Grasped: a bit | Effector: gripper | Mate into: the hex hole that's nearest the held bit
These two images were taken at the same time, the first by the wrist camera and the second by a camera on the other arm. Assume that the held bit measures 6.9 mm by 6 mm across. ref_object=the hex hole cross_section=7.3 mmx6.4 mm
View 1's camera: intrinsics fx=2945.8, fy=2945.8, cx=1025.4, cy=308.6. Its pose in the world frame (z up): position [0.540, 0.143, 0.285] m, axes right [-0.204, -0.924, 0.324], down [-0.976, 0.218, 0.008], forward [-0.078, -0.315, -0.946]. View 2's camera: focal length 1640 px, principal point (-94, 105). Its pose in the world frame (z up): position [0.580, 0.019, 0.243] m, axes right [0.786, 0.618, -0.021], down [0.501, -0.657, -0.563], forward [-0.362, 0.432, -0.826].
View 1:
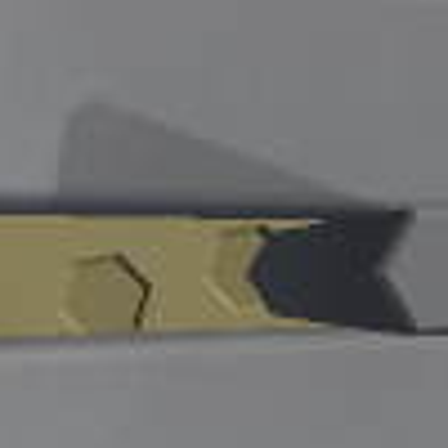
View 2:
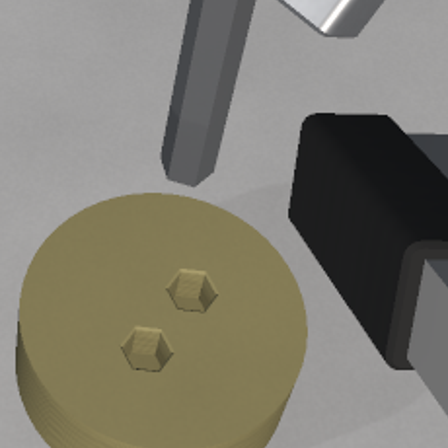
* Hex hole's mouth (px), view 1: (250, 267)
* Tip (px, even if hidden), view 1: (294, 273)
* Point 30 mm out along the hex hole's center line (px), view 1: (279, 265)
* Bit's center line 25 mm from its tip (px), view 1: (330, 273)
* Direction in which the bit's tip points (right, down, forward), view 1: [-0.33, -0.01, 0.95]
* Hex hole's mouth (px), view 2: (147, 349)
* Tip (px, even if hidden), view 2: (186, 166)
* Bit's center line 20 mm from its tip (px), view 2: (206, 73)
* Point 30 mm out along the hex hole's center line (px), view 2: (169, 251)
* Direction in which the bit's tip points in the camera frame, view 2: [0.03, 0.56, 0.83]
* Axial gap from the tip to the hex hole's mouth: 50.1 mm
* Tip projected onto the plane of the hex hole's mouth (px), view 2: (146, 343)
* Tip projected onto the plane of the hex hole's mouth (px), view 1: (243, 275)
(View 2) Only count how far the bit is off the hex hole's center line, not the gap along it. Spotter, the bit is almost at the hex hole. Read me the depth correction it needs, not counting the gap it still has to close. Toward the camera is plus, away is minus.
+0.9 mm
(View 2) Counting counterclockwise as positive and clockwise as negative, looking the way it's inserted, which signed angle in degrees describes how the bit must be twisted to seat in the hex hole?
11.9°
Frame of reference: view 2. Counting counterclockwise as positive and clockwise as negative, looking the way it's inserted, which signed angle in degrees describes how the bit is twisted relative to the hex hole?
-11.9°
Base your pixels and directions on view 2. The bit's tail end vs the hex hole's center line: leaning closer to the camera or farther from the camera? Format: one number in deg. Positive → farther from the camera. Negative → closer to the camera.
0.0
